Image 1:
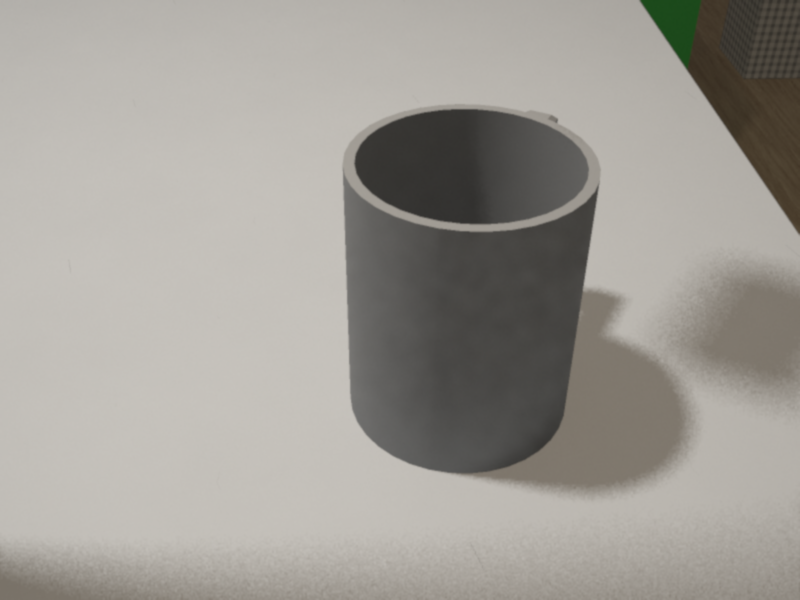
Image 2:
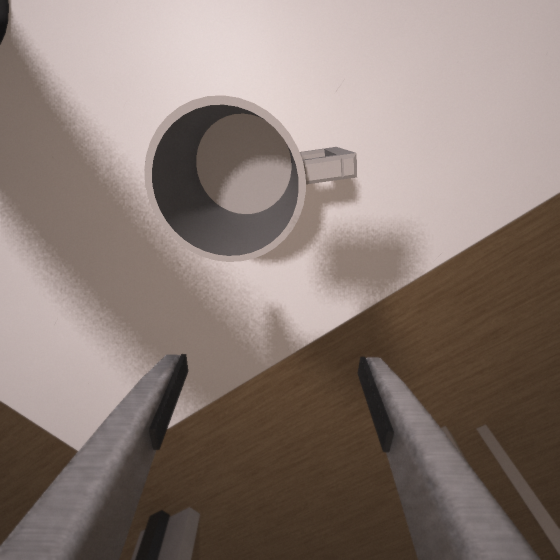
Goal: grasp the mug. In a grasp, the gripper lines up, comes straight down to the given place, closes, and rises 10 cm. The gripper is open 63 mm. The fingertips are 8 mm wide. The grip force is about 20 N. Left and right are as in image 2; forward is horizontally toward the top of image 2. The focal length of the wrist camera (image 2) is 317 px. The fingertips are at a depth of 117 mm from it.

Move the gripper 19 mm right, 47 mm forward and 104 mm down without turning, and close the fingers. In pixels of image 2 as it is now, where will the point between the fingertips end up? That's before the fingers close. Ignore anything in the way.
[305, 185]

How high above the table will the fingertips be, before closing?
57 mm

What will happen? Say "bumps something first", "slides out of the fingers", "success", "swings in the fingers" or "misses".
success
